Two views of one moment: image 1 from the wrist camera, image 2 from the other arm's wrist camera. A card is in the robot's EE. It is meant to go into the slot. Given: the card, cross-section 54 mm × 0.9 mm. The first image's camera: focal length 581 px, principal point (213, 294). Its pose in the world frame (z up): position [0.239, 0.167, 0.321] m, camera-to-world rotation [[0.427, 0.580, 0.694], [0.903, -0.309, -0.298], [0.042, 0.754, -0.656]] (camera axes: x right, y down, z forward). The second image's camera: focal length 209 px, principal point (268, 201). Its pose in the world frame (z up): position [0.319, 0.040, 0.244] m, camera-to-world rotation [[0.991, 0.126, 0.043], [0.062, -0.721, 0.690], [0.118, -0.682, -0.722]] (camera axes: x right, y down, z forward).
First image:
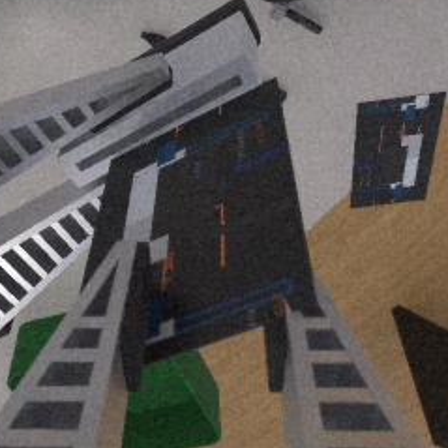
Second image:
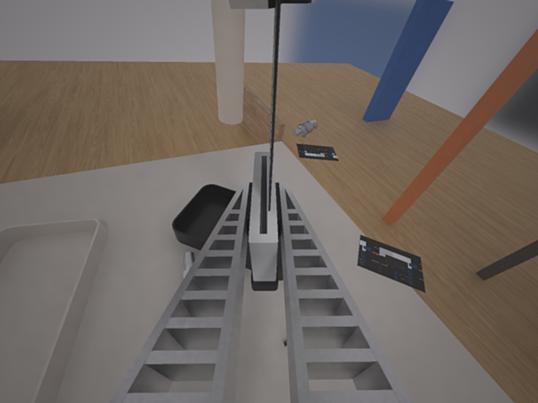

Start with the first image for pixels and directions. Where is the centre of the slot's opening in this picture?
(154, 126)
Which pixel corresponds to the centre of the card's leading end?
(189, 121)
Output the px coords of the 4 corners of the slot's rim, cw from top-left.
(74, 164), (238, 74), (243, 84), (81, 172)
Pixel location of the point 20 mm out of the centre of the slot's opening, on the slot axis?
(149, 161)
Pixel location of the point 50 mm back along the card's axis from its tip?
(183, 230)
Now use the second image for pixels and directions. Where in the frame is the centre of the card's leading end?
(269, 172)
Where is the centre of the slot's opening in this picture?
(263, 187)
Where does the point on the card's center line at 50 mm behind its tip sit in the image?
(274, 61)
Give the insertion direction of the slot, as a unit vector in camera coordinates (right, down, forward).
[0.00, 0.70, 0.72]
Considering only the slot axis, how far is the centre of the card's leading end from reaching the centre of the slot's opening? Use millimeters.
1.4 mm
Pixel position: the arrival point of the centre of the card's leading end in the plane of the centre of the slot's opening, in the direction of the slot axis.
(269, 174)
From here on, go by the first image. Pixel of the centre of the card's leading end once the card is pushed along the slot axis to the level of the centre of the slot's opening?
(189, 119)
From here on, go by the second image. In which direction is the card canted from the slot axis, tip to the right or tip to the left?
Left
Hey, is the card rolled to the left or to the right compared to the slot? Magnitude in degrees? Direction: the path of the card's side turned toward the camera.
Left, 1°
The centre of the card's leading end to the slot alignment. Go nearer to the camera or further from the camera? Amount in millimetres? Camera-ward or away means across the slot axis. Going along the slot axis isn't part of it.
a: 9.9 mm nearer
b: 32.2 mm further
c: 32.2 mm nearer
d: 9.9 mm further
a
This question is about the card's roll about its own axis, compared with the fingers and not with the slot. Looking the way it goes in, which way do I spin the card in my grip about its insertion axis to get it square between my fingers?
Clockwise
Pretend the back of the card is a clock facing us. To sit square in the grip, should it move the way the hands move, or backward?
It should move the way the hands move, 28°.
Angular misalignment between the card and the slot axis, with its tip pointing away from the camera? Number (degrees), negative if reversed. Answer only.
1
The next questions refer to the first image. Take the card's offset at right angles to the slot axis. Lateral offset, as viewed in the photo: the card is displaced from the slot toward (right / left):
Right
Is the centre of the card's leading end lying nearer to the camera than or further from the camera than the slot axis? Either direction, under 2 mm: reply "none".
Nearer
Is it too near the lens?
Yes
